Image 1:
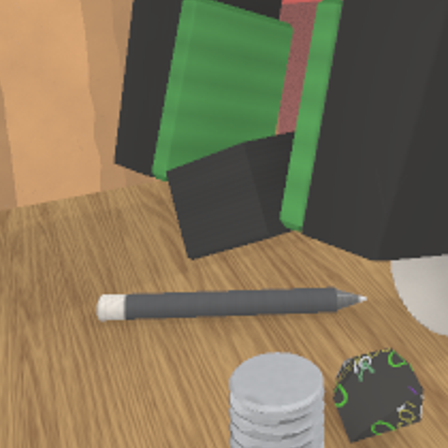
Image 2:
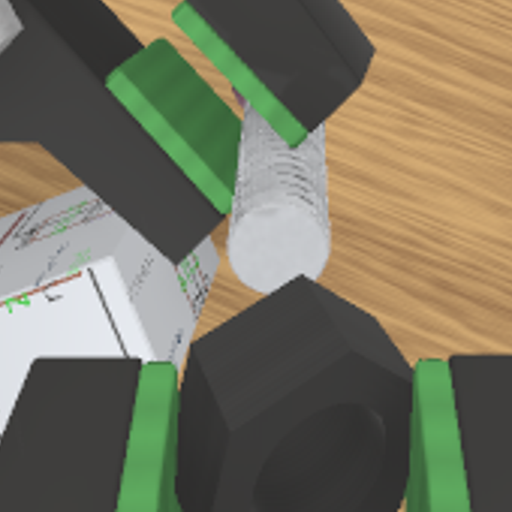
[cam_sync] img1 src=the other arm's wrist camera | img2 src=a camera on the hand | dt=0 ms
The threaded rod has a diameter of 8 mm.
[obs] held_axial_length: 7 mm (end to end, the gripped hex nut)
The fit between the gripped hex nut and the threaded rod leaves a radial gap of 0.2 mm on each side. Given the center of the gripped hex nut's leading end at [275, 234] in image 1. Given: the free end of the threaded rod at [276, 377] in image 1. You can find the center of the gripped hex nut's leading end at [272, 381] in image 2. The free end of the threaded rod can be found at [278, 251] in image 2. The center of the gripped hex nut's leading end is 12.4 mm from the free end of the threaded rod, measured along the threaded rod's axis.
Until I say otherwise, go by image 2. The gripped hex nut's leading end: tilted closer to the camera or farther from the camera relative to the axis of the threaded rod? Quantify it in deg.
Closer, 1°

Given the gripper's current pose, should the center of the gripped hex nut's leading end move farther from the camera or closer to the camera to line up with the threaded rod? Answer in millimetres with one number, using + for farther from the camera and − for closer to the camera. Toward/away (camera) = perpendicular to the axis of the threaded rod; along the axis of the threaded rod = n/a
0.0

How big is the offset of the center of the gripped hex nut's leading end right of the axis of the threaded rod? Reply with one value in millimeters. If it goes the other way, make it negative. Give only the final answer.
0.0
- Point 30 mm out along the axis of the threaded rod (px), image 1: [273, 9]
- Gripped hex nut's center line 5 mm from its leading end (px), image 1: [258, 173]
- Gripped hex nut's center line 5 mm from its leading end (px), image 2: [307, 446]
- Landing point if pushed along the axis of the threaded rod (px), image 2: [278, 250]
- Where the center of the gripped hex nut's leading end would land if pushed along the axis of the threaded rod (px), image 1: [276, 377]

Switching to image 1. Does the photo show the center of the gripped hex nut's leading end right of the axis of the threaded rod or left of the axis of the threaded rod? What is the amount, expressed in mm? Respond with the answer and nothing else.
0.0 mm
